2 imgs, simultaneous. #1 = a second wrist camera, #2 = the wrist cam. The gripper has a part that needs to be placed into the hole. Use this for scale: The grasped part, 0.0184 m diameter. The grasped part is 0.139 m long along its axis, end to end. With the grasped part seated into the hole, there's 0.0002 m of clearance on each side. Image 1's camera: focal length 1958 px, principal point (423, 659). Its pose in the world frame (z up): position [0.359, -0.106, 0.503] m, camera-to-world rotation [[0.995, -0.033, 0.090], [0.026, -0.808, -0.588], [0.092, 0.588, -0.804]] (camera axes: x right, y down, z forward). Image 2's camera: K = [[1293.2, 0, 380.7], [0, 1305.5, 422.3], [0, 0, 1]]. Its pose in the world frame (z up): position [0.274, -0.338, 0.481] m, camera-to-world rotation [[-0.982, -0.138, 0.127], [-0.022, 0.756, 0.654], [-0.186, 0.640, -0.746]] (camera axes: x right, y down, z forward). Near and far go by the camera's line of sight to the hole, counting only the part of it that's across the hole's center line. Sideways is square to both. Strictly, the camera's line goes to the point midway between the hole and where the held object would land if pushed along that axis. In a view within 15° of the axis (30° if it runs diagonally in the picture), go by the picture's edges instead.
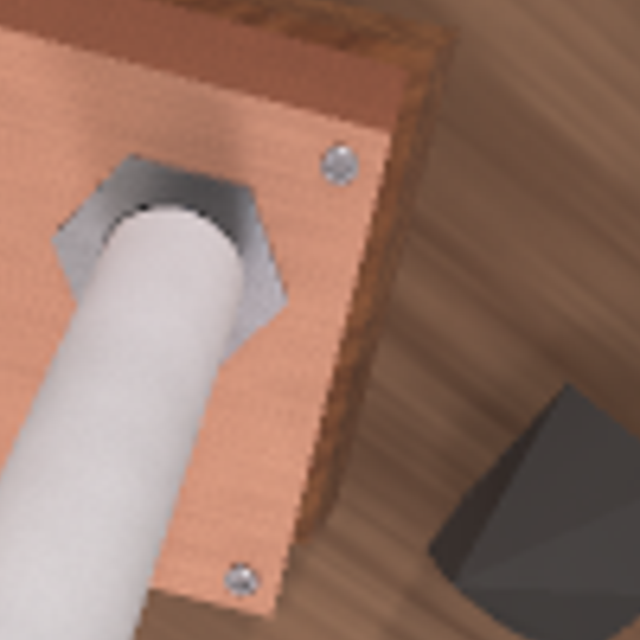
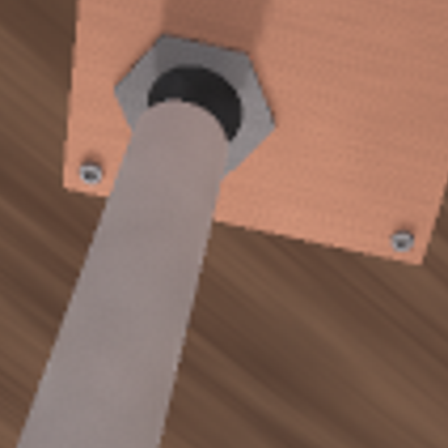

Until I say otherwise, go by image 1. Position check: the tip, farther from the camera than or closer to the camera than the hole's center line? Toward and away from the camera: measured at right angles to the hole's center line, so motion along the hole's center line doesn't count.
Closer

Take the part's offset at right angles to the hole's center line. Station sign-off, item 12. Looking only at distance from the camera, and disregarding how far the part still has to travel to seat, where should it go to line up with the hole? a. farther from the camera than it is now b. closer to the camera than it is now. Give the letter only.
a

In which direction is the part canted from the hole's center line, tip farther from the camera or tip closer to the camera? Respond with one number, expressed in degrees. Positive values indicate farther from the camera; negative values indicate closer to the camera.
-4

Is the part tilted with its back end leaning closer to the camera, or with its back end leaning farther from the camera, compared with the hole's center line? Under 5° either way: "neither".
neither

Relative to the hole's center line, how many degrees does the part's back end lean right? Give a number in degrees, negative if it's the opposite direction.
2

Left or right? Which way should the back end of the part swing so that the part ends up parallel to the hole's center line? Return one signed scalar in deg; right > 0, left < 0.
-2

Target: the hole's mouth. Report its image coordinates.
(169, 270)

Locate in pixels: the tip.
(172, 274)

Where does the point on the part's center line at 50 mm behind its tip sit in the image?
(90, 485)

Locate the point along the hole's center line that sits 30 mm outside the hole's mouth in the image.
(124, 368)

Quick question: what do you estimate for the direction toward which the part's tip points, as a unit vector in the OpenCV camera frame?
[0.08, -0.61, 0.79]

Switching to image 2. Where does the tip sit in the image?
(180, 145)

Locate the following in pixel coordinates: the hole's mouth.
(195, 109)

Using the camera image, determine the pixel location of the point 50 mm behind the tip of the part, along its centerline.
(136, 290)

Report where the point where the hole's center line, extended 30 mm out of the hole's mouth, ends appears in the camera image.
(173, 195)

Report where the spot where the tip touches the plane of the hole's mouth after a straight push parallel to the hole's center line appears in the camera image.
(186, 123)

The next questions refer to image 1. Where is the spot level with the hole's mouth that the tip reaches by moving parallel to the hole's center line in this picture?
(183, 250)
